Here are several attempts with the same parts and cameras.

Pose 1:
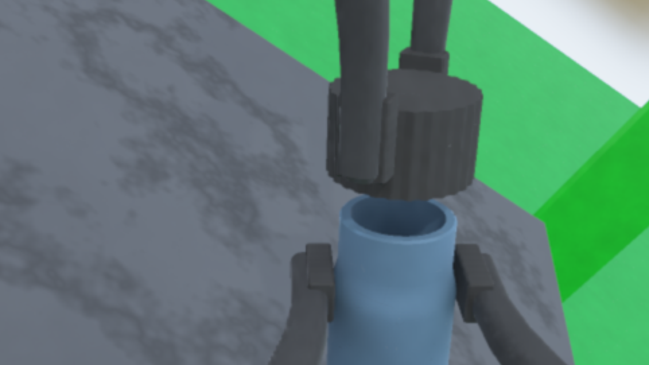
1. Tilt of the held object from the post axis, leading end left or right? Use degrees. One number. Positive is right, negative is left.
0
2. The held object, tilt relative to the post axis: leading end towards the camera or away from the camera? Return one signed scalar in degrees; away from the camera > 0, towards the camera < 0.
-1
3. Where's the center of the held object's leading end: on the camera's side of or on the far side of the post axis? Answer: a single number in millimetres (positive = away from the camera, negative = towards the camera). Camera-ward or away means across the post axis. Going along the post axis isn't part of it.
0
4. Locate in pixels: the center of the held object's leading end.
(399, 170)
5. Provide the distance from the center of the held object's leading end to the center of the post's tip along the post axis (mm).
11 mm

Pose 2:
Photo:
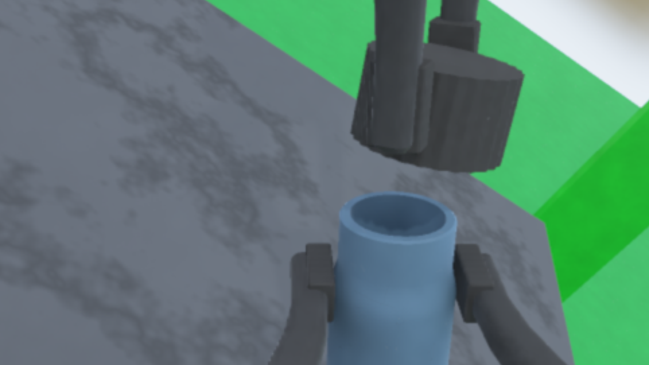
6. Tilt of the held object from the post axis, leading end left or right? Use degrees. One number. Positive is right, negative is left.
-7
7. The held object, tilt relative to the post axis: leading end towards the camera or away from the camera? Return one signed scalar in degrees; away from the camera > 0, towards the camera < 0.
-4
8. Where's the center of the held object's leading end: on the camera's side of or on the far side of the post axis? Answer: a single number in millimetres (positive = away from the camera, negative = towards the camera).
-3
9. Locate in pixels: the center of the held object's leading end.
(425, 144)
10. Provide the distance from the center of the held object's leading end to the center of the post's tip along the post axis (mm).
18 mm

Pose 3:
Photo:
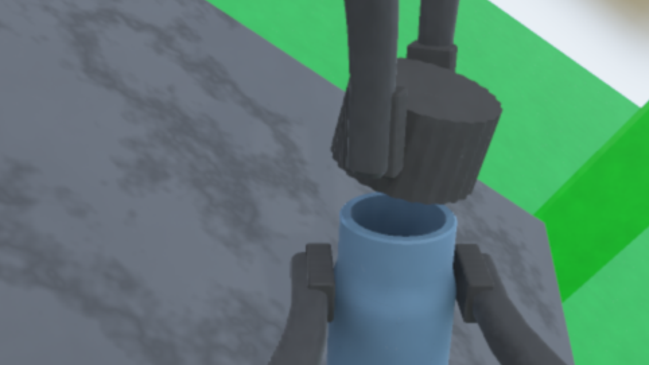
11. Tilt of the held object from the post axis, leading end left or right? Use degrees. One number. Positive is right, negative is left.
-12
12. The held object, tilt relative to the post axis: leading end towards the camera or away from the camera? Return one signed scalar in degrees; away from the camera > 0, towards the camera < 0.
4
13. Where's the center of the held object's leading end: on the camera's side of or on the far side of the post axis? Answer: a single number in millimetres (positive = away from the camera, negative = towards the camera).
0
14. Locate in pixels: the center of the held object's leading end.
(402, 165)
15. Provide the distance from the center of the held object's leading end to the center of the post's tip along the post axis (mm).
12 mm

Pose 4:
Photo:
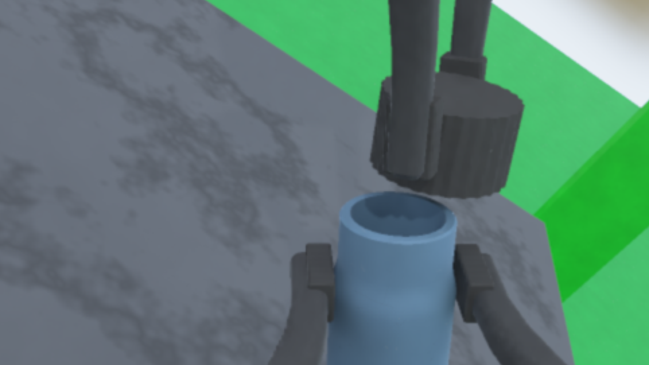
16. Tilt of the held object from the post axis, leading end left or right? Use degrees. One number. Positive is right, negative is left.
-5
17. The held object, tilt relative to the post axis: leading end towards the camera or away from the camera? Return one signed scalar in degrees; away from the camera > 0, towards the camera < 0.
1
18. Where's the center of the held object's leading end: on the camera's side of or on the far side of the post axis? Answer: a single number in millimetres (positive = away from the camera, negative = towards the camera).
14
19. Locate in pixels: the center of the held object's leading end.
(437, 168)
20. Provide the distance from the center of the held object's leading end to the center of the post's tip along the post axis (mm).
6 mm

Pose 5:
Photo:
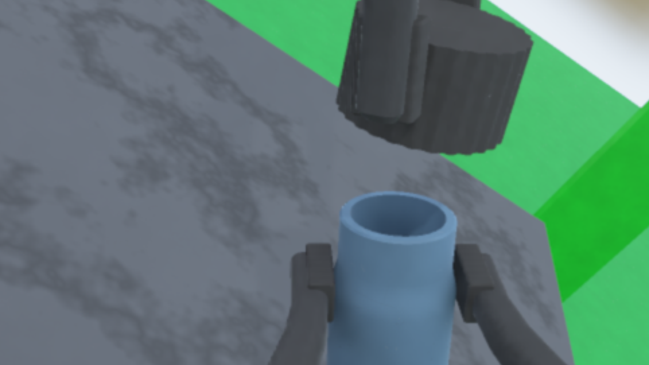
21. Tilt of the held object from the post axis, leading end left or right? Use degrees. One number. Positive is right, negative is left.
-9
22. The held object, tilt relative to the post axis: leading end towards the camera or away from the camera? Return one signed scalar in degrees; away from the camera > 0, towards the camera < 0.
3
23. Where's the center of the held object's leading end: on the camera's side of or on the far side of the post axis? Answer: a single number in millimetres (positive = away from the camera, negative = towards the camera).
-17
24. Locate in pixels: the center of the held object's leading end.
(419, 115)
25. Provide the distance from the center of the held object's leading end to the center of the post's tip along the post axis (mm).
29 mm

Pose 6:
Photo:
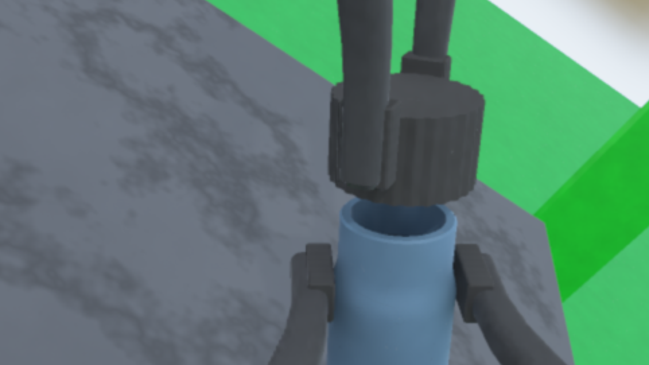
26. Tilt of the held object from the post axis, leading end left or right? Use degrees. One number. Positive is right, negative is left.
0
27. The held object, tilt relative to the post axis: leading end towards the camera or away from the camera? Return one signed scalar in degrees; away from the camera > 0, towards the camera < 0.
0
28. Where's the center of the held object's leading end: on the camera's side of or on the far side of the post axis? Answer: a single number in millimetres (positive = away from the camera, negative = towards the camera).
0
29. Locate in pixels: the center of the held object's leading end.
(401, 175)
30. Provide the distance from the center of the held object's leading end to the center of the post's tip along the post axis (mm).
9 mm
